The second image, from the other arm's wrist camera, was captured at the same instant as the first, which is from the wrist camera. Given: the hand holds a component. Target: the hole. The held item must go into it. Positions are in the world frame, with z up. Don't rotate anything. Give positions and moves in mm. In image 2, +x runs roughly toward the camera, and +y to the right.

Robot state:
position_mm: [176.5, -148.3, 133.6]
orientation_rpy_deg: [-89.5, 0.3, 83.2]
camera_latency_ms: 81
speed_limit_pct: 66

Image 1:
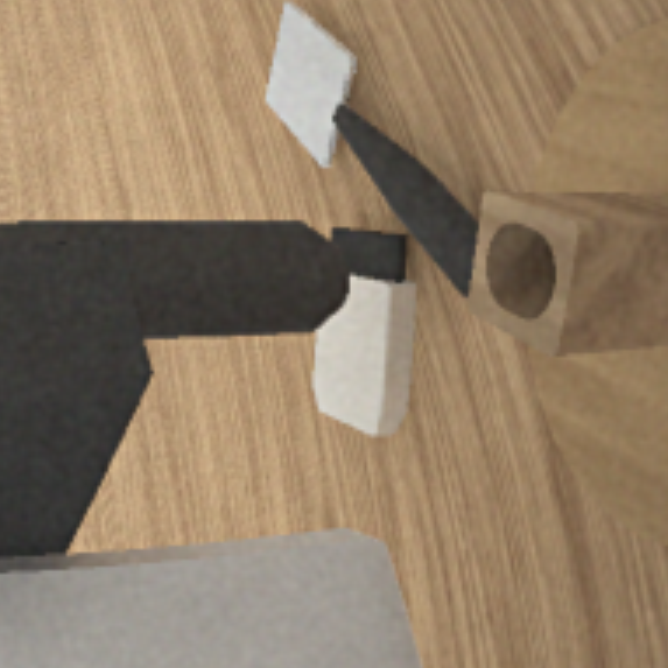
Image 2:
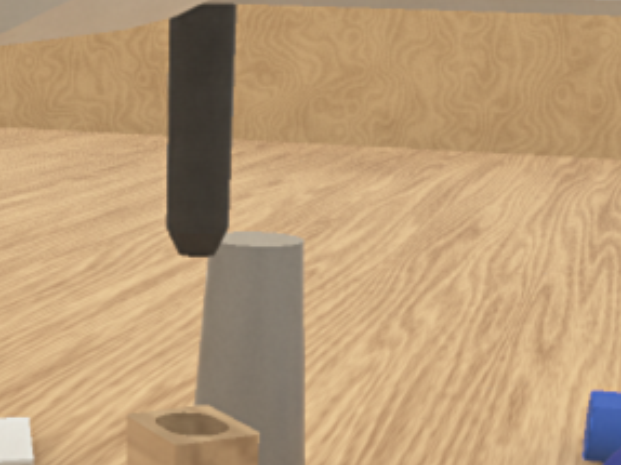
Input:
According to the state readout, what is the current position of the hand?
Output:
[176.5, -148.3, 133.6]
